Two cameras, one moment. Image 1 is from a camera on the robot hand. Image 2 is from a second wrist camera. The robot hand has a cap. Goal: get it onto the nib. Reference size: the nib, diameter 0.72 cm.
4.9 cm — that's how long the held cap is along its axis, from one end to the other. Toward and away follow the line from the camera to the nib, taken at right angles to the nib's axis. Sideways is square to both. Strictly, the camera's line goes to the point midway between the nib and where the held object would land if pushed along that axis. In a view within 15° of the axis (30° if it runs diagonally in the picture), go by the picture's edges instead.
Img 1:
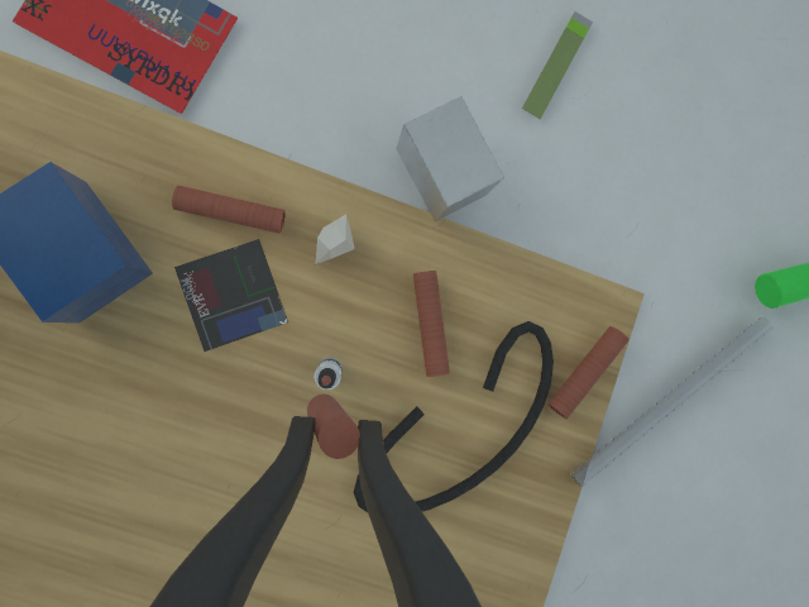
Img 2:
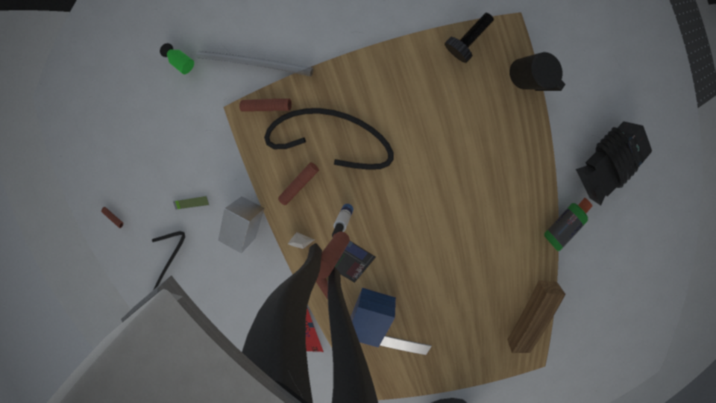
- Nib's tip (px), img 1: (325, 382)
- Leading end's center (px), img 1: (323, 410)
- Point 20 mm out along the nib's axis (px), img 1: (323, 388)
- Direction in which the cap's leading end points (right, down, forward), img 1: [-0.23, 0.03, 0.97]
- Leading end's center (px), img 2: (342, 238)
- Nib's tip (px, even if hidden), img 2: (332, 241)
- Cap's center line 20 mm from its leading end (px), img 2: (334, 249)
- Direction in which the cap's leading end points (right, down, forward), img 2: [0.20, -0.24, 0.95]
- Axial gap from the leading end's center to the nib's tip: 3.6 mm
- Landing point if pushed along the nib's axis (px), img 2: (343, 236)
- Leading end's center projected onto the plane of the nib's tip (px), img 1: (323, 408)
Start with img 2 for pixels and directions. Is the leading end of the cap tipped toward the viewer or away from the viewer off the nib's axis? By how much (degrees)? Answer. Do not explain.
5° away
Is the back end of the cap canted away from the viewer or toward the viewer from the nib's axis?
Toward
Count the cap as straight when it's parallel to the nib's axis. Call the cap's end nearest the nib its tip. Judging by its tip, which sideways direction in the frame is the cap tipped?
Right
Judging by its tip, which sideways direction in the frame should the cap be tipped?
Left
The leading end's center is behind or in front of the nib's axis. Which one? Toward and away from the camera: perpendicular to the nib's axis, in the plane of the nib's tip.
In front
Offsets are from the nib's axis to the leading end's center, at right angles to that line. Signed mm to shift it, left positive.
5.3 mm
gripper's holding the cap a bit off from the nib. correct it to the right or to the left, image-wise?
to the left
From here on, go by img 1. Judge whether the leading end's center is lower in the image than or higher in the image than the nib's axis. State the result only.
Lower
